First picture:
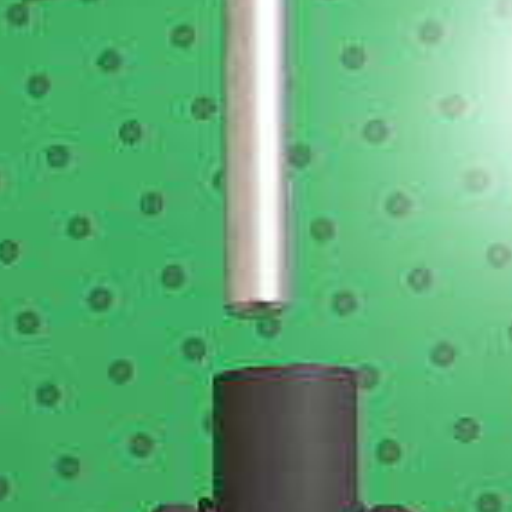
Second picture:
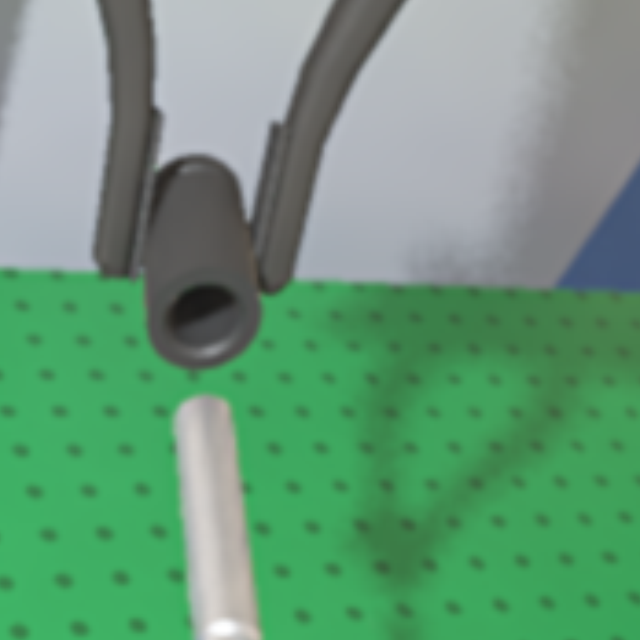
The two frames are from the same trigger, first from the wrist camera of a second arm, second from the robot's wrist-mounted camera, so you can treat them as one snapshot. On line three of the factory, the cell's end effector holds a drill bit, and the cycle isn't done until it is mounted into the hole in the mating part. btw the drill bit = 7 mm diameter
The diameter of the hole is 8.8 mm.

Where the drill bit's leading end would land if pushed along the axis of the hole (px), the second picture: [198, 377]

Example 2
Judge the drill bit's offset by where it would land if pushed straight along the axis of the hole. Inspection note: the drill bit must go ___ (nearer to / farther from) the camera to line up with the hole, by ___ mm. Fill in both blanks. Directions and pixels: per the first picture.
Nearer to, 8 mm

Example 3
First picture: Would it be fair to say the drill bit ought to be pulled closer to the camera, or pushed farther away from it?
pulled
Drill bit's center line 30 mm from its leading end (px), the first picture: [254, 28]
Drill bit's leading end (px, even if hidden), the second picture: [202, 415]
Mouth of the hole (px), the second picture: [203, 321]
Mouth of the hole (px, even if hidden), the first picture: [284, 376]
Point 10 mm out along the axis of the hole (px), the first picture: [283, 274]
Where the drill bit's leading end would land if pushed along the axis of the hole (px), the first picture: [257, 388]

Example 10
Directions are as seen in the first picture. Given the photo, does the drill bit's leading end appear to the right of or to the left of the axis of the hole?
Left
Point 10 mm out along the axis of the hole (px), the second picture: [209, 370]
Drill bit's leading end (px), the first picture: [256, 313]
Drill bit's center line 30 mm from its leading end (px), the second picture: [221, 587]
